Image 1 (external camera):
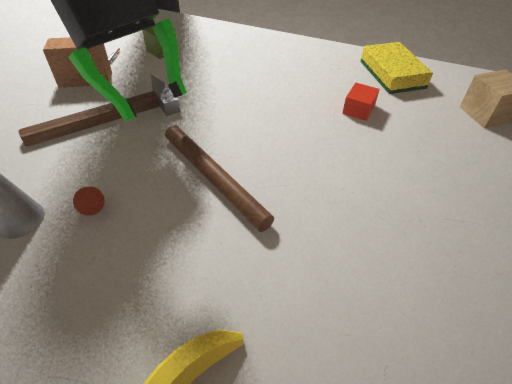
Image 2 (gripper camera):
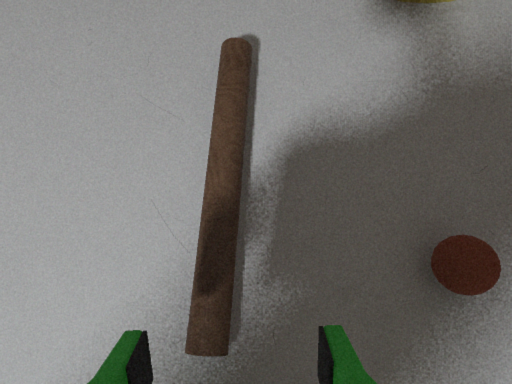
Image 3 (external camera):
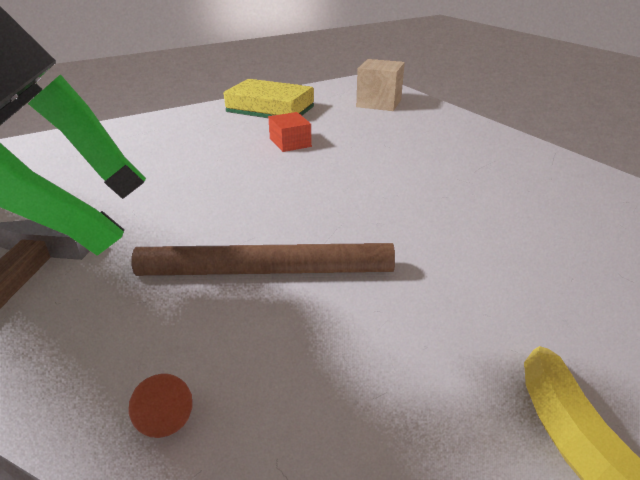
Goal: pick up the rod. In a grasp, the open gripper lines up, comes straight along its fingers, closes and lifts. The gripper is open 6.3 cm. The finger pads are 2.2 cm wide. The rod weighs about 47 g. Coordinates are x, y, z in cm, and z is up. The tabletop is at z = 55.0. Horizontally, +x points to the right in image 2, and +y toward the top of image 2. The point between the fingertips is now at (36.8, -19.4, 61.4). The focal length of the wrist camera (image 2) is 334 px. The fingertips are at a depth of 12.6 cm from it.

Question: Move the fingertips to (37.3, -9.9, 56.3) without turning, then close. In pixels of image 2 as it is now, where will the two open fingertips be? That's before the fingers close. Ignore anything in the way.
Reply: (200, 172) and (302, 169)

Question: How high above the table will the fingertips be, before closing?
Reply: 1.3 cm

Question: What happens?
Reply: It's held firmly, and lifts cleanly.
